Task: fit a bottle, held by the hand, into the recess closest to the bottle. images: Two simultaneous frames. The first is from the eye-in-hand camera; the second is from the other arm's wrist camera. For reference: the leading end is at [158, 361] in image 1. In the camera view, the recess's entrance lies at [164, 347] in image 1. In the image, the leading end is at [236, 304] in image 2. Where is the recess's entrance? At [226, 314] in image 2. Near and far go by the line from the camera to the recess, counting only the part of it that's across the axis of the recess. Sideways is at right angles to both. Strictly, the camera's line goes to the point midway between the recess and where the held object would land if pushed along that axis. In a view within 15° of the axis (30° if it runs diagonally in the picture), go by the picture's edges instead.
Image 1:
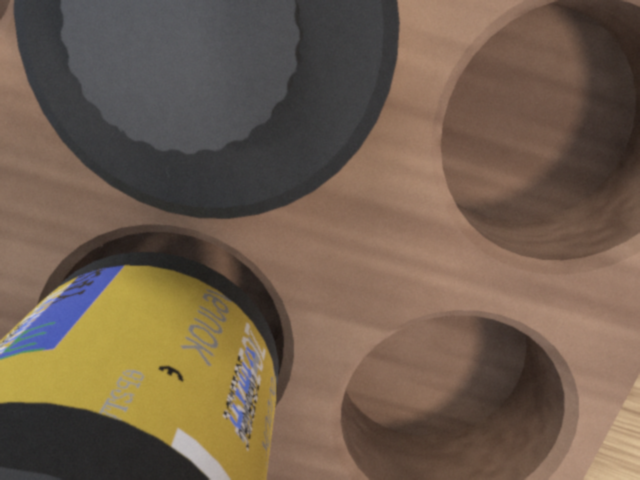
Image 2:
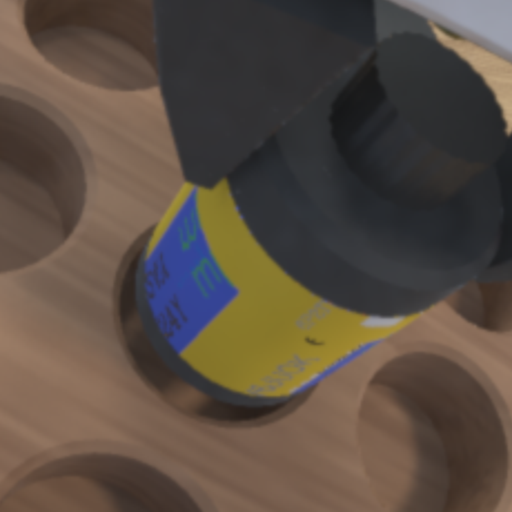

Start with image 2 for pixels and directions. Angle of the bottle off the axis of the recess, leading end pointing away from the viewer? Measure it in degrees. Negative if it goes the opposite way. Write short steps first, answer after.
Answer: Leading end at [236, 304]
50 mm back along its center line: [372, 168]
If it were straight, that would be at [372, 168]
The difference has a component of 0.0 px away from the viewer
At about 4.41 px/mm, that's 0.0 / 4.41 = 0.0 mm
Its tail end leans asin(0.0 / 50) = 0° that way
So: 0
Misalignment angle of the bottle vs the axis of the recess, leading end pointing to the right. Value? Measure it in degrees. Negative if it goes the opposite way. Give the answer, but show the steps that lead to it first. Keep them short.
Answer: Leading end at [236, 304]
50 mm back along its center line: [372, 168]
If it were straight, that would be at [372, 168]
The difference has a component of 0.1 px to the left
At about 6.85 px/mm, that's 0.1 / 6.85 = 0.0 mm
Its tail end leans asin(0.0 / 50) = 0° that way
So: 0
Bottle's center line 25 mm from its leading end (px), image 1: [113, 452]
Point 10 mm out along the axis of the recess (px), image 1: [150, 376]
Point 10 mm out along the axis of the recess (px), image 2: [246, 294]
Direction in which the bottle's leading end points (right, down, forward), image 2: [-0.38, 0.42, 0.83]
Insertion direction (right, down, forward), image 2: [-0.38, 0.42, 0.83]
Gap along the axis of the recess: 4.8 mm
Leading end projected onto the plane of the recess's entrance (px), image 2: [227, 314]
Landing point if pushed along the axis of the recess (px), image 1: [165, 347]
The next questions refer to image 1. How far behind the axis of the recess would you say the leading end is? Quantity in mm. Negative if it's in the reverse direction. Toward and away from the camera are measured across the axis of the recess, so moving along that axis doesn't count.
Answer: -0.1
